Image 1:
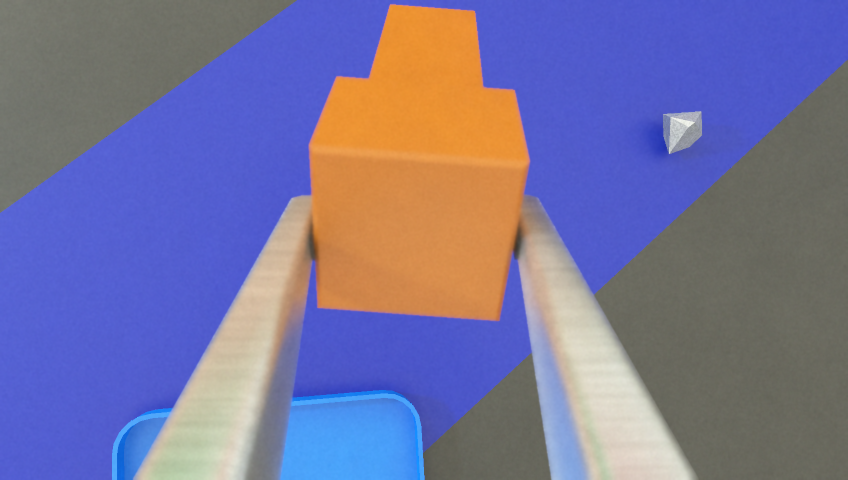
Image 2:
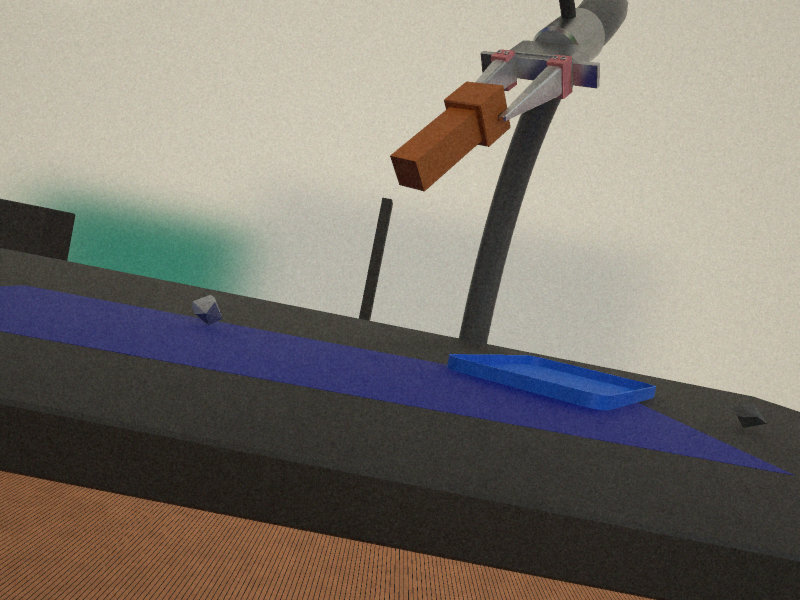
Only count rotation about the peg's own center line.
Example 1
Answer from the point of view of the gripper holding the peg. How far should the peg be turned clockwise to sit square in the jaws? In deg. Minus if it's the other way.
-3

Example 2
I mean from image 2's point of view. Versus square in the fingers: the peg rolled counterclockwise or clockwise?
Counterclockwise

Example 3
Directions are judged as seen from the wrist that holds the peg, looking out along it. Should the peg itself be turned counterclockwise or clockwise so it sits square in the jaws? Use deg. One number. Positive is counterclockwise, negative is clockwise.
3
